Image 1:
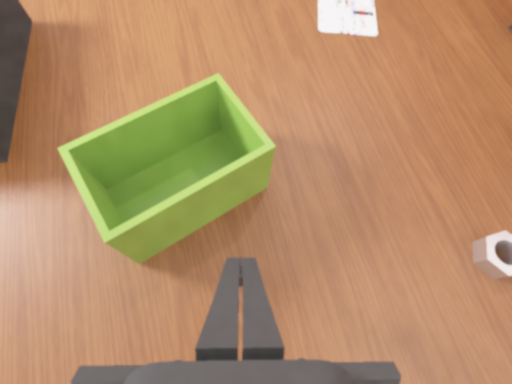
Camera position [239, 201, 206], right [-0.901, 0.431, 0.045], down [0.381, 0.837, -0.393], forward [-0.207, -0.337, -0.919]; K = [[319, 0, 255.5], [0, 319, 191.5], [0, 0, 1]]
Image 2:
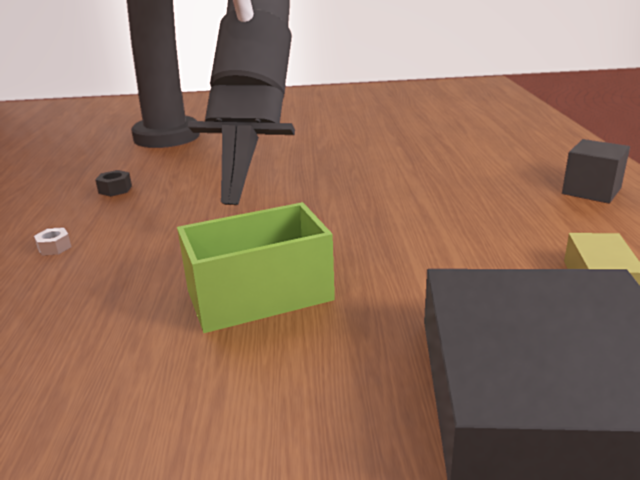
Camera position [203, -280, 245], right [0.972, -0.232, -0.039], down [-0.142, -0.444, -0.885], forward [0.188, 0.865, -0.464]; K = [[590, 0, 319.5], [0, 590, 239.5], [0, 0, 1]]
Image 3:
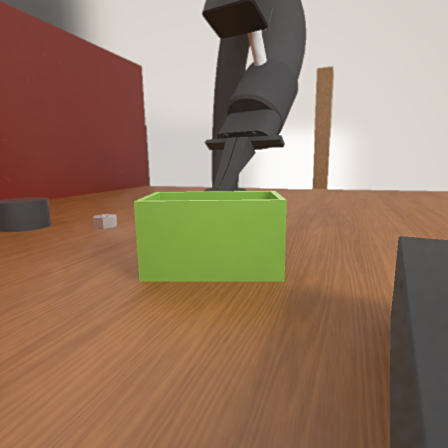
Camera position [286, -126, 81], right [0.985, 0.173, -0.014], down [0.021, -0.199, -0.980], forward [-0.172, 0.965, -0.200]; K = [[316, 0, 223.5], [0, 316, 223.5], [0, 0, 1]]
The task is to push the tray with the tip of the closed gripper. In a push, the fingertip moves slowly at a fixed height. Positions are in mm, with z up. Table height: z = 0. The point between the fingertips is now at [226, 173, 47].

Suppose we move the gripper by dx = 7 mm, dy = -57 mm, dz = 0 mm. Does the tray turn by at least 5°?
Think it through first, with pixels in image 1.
The push goes from [241, 260] to [186, 172].
In image 1, it goes mostly up.
The center of mass is at [179, 173]. Projected to the push's height, it's at [171, 154].
The push's line passes through the center of mass.
Pushing up, through the center of mass, slides it with almost no turn.
Answer: No.

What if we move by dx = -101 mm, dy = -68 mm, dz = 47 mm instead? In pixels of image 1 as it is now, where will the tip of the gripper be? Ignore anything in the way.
[369, 31]

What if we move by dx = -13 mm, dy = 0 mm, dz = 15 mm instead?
[267, 242]

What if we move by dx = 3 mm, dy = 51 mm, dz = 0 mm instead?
[283, 369]

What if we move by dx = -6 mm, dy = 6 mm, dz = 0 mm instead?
[258, 267]

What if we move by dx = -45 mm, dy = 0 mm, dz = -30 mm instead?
[308, 238]

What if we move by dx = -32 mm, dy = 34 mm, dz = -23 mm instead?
[319, 300]
